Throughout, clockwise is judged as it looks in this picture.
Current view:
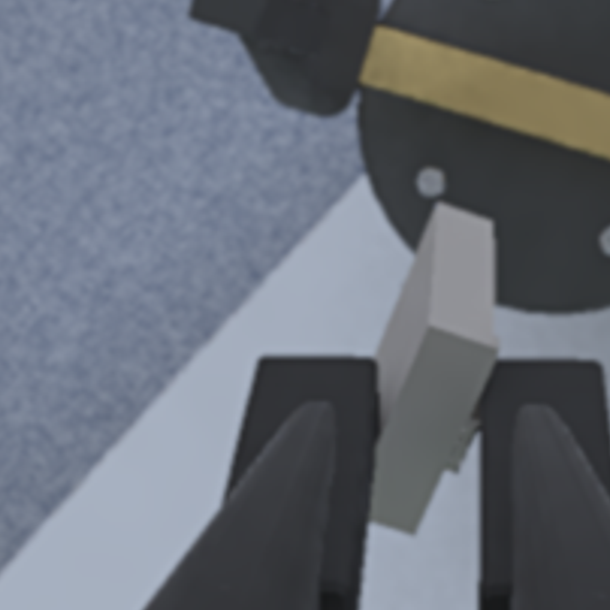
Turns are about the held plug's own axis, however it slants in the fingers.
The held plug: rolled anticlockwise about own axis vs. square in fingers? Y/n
No
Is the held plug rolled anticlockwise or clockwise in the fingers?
Clockwise
